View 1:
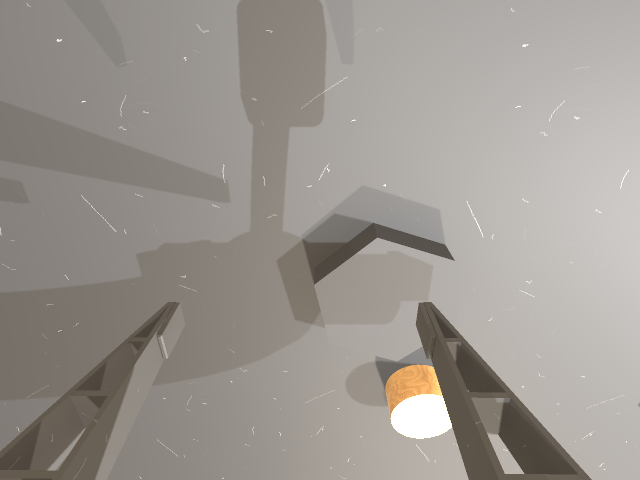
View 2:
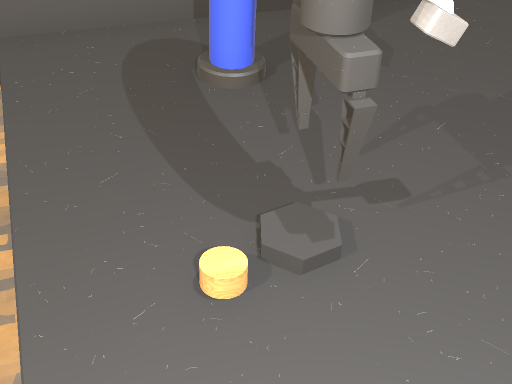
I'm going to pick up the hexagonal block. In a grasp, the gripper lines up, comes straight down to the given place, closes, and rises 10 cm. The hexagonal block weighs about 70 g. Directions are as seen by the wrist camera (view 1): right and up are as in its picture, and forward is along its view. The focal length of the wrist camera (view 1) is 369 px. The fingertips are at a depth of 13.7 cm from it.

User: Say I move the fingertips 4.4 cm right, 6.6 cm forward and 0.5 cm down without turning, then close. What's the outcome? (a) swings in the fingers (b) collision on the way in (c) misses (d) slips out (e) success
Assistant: e

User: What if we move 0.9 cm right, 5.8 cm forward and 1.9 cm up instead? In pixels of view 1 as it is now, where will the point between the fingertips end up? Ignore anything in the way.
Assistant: [323, 254]

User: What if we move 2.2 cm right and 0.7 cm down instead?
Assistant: [359, 331]

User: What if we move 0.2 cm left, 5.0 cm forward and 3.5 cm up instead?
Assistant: [300, 224]

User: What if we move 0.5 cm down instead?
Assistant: [299, 326]
